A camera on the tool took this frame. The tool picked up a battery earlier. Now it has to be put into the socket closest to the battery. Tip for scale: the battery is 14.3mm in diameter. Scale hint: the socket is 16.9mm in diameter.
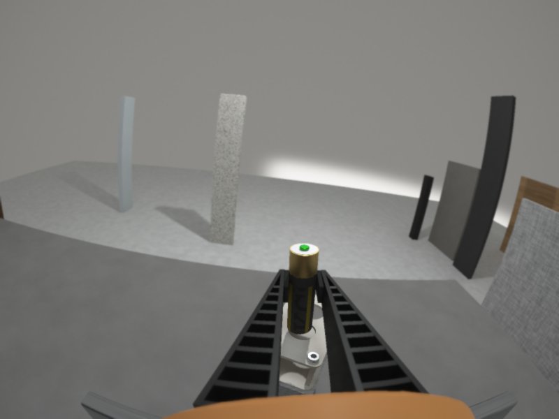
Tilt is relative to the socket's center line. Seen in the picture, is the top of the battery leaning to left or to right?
left
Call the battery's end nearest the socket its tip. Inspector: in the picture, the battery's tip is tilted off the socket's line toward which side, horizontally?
Right
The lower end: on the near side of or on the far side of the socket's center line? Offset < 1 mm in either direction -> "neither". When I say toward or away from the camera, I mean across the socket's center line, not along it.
Near side
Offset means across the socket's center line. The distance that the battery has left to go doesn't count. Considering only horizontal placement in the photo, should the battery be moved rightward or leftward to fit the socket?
It should be moved rightward.
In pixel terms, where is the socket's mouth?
[302, 330]
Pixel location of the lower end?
[299, 326]
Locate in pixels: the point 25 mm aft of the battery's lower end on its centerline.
[301, 291]
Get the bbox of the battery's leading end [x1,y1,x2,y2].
[287, 318, 311, 334]
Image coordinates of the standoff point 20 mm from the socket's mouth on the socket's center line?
[308, 304]
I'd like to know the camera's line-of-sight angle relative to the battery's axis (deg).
49
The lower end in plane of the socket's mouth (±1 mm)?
No
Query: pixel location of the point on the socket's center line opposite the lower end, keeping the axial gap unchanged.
[303, 324]
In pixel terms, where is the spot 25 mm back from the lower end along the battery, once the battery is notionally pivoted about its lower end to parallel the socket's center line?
[307, 292]
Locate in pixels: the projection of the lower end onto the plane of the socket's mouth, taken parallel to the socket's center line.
[298, 332]
